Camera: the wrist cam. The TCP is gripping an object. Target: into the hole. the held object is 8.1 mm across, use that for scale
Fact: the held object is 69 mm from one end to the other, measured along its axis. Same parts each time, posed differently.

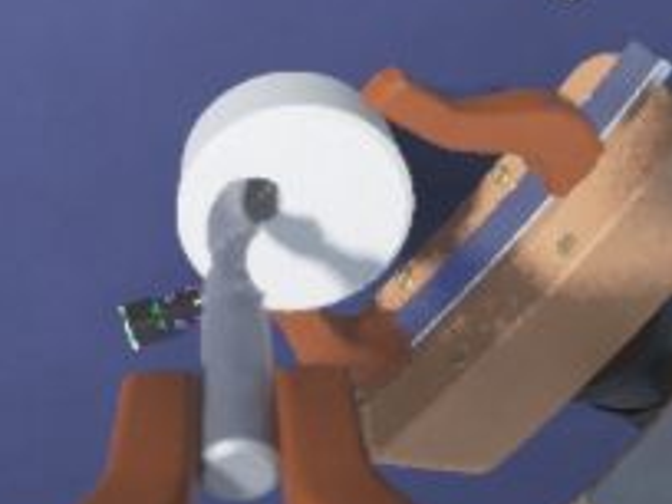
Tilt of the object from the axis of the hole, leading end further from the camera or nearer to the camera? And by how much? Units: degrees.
further, 2.4°

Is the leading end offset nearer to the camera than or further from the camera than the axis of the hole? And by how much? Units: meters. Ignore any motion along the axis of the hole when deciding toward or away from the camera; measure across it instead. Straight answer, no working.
nearer, 0.0024 m

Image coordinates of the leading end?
(231, 198)

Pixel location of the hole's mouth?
(256, 200)

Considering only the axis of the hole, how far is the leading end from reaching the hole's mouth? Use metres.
0.0037 m

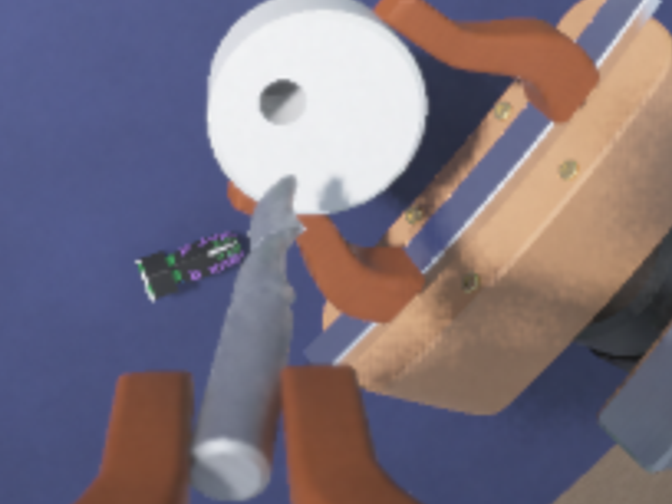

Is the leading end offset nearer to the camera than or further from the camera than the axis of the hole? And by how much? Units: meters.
further, 0.0091 m

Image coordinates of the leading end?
(283, 194)

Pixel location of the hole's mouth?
(282, 102)

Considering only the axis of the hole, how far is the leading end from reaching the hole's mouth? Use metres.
0.0195 m

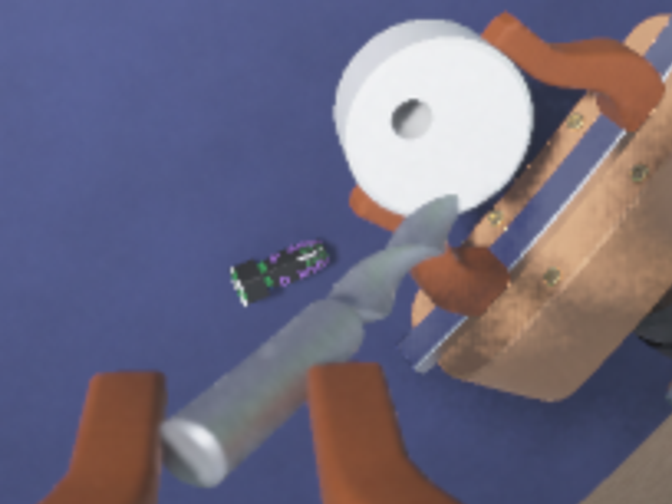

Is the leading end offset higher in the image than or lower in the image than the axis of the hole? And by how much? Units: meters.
lower, 0.0005 m

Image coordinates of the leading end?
(445, 214)

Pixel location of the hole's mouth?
(411, 119)

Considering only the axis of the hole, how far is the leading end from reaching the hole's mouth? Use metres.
0.0457 m

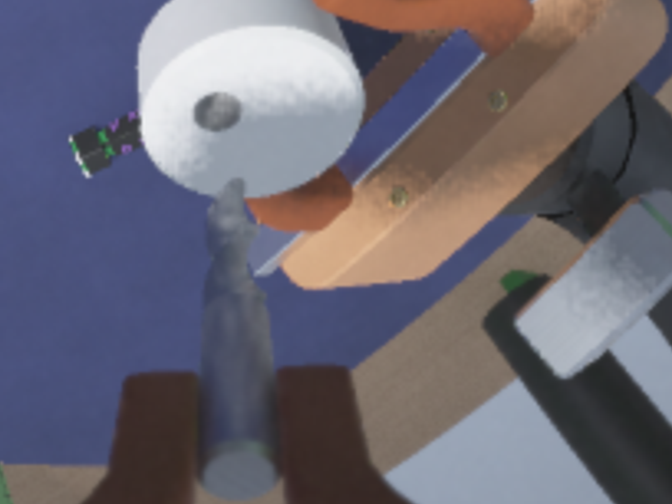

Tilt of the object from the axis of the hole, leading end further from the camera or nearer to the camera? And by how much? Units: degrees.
further, 21.5°

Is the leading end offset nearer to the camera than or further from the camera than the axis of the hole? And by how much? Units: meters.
further, 0.0046 m

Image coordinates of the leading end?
(231, 198)

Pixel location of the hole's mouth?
(217, 112)

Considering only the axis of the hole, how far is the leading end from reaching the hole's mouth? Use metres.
0.0170 m

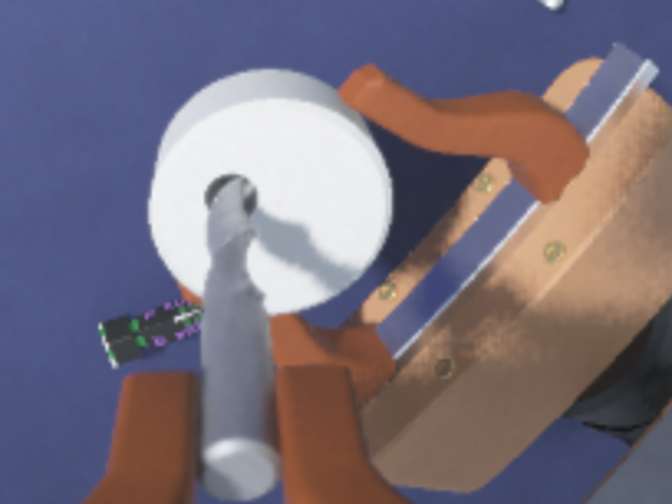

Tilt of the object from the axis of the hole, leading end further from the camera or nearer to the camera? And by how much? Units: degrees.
0.0°

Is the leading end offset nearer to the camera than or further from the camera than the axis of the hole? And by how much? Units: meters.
0.0000 m

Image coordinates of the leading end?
(231, 198)

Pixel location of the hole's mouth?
(231, 198)

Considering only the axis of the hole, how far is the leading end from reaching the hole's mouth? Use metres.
0.0002 m

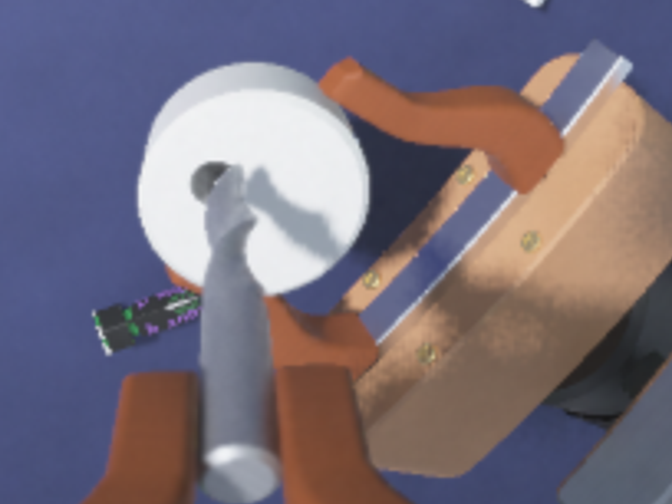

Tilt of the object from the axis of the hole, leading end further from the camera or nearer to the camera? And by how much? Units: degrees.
nearer, 2.6°

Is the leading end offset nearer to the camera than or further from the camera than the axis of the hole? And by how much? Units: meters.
nearer, 0.0032 m

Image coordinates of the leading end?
(230, 184)

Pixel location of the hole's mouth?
(215, 184)

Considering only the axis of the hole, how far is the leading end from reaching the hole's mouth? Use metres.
0.0082 m

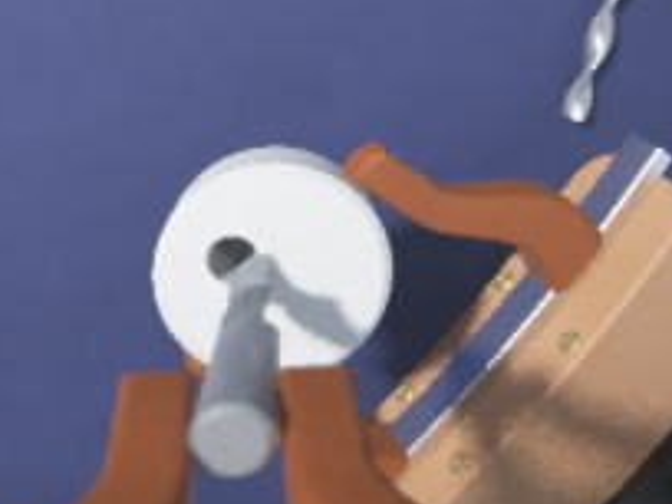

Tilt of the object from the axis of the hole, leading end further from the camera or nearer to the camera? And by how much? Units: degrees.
further, 3.0°

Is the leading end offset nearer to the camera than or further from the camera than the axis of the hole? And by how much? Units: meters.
further, 0.0015 m

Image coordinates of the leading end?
(257, 274)

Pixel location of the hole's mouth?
(232, 260)

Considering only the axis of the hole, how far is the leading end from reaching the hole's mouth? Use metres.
0.0021 m

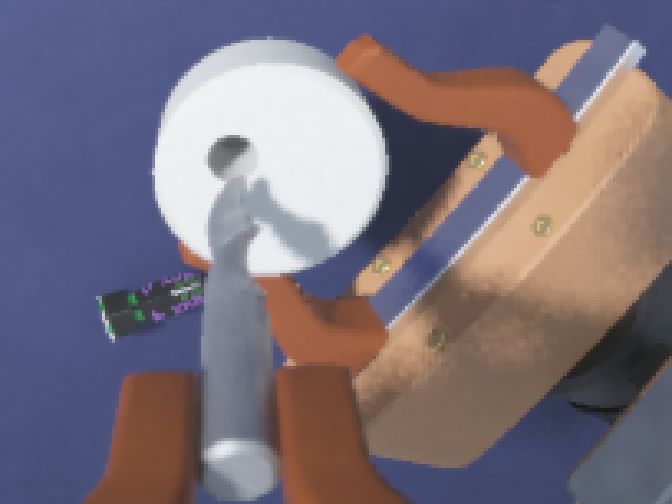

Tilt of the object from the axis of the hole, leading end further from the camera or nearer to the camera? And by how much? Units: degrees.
nearer, 0.3°

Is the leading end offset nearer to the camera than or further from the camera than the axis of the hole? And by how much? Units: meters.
further, 0.0036 m

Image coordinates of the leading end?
(232, 196)

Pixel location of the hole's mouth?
(232, 159)

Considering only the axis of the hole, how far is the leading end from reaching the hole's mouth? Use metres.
0.0077 m
